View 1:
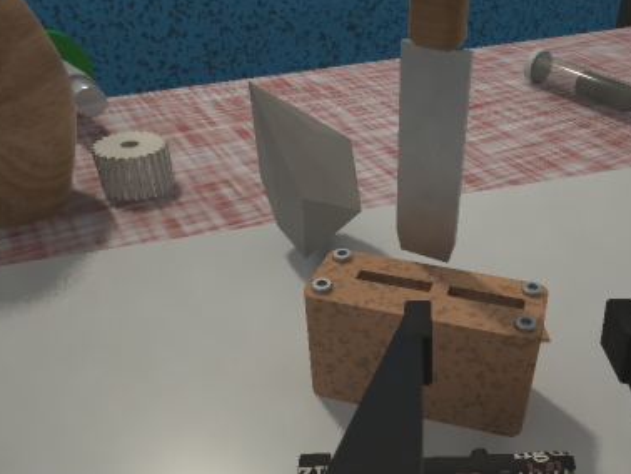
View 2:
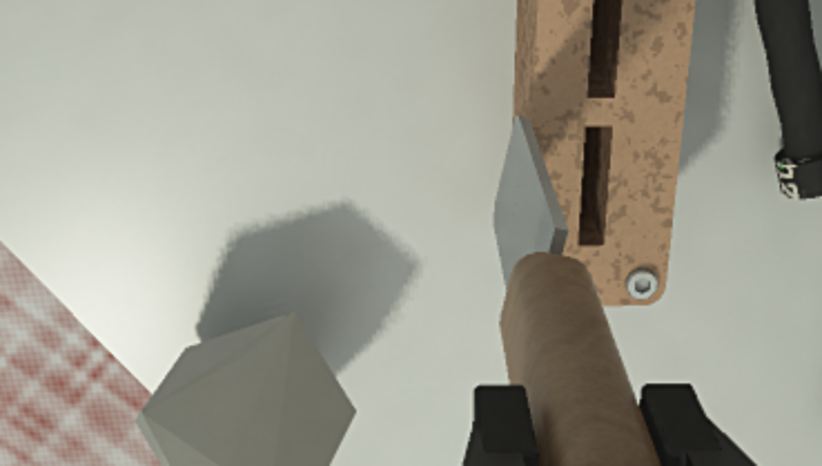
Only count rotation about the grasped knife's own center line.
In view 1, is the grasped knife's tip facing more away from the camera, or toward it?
away
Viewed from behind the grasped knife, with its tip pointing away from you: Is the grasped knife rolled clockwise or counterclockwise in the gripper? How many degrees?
clockwise, 11.5°
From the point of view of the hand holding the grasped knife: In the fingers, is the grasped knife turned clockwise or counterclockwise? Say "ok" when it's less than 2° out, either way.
clockwise
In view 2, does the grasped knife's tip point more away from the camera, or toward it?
away
